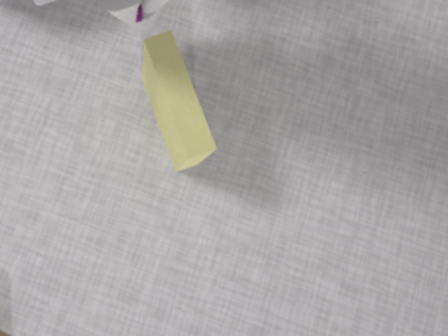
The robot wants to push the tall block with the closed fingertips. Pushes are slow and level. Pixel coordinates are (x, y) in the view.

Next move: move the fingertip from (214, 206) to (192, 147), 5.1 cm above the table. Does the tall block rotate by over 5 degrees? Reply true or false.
false
